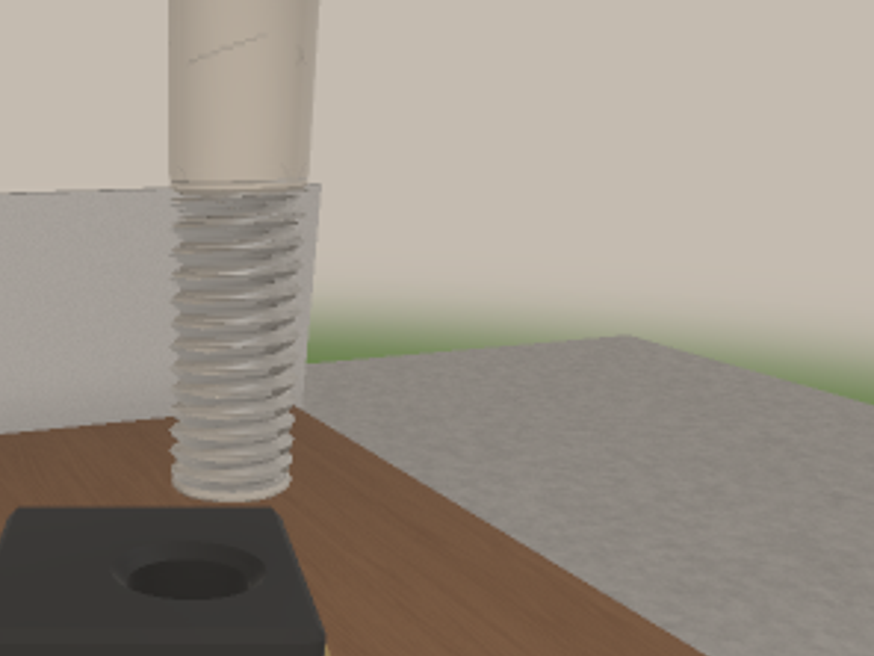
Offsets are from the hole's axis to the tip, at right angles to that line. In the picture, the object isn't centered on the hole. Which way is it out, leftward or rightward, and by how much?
Rightward, 5.1 mm

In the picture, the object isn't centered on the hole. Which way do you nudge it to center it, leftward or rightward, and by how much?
Leftward, 5.1 mm

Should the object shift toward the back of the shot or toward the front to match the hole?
Toward the front
